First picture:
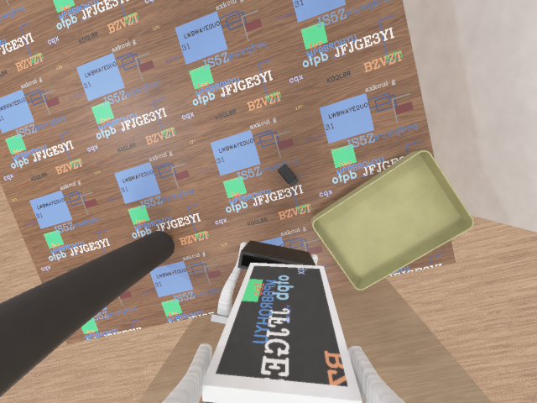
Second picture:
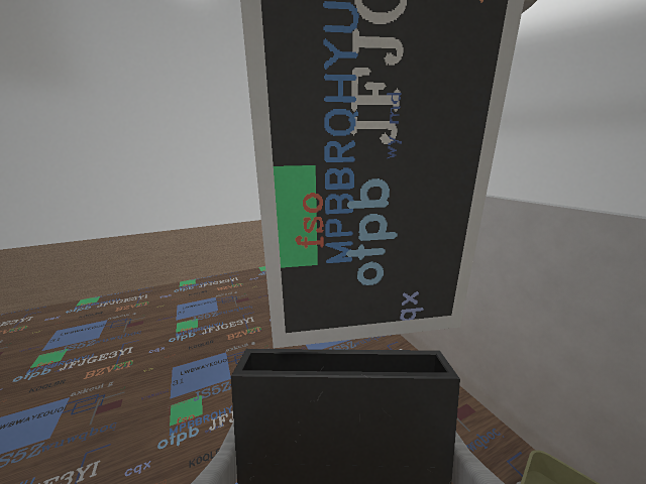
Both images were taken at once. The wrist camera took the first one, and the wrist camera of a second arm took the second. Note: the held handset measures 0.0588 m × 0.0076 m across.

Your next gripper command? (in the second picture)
Swing the held handset's back end 11.4° further from the camera, pivoting on its tip. Roll it 9.7° clockwise, as seen from its back end. Move the held handset 7 mm to the left and 4 mm nearer to the camera. Then push it straight in.
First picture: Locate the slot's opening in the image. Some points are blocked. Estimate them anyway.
(276, 267)
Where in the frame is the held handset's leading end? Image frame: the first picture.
(286, 268)
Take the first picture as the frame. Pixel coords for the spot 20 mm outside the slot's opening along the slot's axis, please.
(275, 274)
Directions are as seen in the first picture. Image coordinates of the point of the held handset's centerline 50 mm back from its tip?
(284, 307)
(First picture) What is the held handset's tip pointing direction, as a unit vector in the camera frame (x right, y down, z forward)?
[0.10, -0.19, 0.98]
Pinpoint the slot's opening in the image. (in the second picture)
(343, 361)
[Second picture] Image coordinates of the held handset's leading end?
(367, 329)
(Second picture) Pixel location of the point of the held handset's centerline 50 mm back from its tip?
(376, 167)
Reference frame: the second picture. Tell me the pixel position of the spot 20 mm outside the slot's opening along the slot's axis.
(343, 300)
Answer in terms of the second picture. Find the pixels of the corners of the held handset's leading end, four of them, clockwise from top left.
(273, 331), (446, 313), (460, 327), (273, 348)
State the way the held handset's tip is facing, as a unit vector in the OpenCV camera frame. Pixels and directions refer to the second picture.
[0.01, 0.94, 0.35]
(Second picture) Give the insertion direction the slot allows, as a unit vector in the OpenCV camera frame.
[0.00, 0.99, 0.16]
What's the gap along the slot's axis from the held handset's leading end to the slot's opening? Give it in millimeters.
9 mm
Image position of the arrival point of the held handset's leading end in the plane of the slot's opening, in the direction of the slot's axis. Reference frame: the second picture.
(366, 356)
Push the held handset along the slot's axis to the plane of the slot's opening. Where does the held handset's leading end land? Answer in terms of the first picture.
(286, 265)
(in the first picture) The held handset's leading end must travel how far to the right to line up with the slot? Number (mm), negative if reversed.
-8
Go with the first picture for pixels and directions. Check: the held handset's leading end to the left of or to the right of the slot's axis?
Right
